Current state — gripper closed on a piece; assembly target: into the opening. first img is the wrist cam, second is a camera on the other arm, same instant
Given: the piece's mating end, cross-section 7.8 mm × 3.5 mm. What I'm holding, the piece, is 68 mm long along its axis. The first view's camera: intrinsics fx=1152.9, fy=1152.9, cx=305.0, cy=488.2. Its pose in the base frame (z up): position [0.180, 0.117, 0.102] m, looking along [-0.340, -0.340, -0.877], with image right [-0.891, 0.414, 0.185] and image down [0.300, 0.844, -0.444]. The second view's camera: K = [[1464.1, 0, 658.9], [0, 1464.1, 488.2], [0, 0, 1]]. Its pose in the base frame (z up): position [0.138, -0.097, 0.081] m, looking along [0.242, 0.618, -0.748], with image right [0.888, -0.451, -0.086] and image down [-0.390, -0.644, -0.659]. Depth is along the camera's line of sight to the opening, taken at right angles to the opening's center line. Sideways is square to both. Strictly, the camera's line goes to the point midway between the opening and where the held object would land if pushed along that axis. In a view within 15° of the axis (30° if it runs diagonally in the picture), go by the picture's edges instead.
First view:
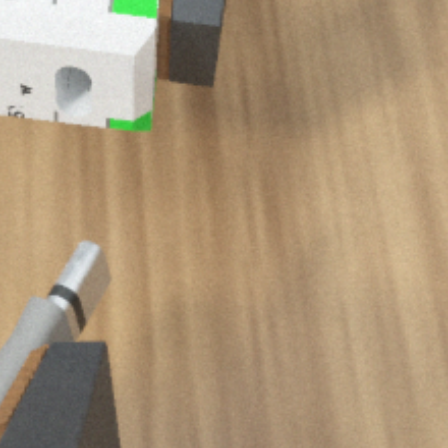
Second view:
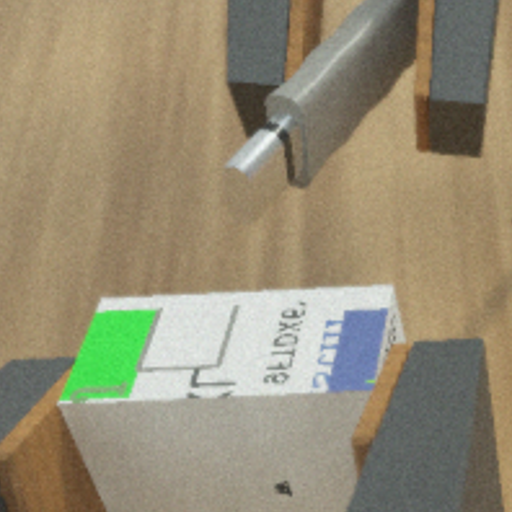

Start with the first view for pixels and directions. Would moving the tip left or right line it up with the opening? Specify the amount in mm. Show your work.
Tip at [95, 262], opening at [73, 92]
Gap along the axis ≈ 26.1 mm
Pushed straight in, it lands at [116, 90]
Its miss has a component of 42.3 px right
Scale that way ≈ 8.08 px/mm
Offset = 42.3 / 8.08 = 5.2 mm
=> left, 5.2 mm
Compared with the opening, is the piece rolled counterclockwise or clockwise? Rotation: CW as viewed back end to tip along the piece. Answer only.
counterclockwise
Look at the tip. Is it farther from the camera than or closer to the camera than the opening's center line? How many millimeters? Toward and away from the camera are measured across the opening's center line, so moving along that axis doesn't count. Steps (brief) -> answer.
The first view: tip at [95, 262], opening at [73, 92]
The second view: tip at [239, 196], opening at [246, 363]
Let g be the gap along the axis, d the offset away from the first view's camera, and s the offset to the right in the first view
s ≈ 5.2 mm
In the first view it looks 18.3 mm out along the axis: 0.75 g + 0.66 d - 0.01 s = 18.3
In the second view it looks 16.7 mm out along the axis: 0.68 g - 0.63 d - 0.39 s = 16.7
Solving: g = 26.0 mm, d = -1.7 mm
=> closer, 1.7 mm
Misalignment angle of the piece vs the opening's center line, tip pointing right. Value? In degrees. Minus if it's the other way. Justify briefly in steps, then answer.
Tip at [95, 262]
10 mm back along its center line: [57, 327]
If it were straight, that would be at [86, 335]
The difference has a component of 30.4 px left
At about 8.96 px/mm, that's 30.4 / 8.96 = 3.4 mm
Its back end leans asin(3.4 / 10) = 20° that way, so its tip points right
=> 20
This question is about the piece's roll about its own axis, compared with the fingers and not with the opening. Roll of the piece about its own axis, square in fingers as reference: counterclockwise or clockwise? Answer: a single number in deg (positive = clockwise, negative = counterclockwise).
3
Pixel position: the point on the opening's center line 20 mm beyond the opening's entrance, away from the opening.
[55, 220]
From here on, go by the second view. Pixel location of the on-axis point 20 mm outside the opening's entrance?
[282, 237]
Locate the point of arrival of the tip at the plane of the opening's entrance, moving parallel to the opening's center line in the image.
[185, 356]
